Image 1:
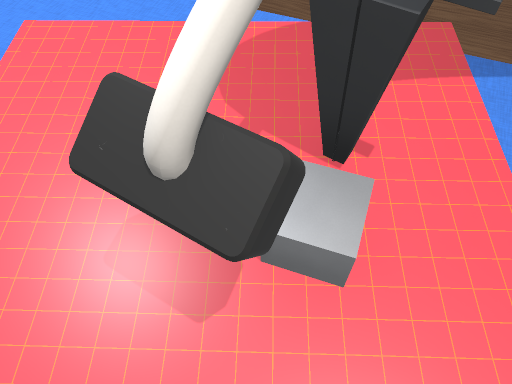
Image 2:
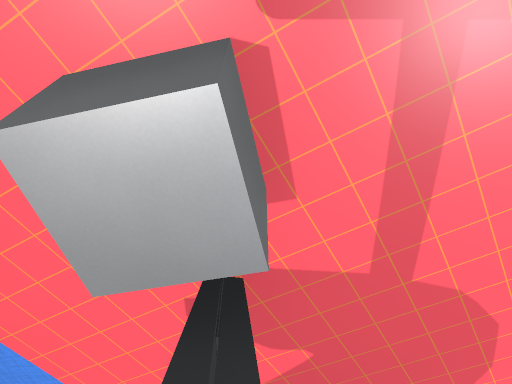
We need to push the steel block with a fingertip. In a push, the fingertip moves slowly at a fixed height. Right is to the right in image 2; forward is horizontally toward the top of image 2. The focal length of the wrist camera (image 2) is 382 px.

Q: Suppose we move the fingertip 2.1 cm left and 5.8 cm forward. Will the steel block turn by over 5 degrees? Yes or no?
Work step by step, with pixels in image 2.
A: The push goes from (224, 286) to (145, 152).
In image 2, it goes mostly up.
The center of mass is at (160, 168). Projected to the push's height, it's at (170, 144).
The push's line passes left of the center of mass.
Pushing up, left of the center of mass, turns it clockwise.
Answer: Yes
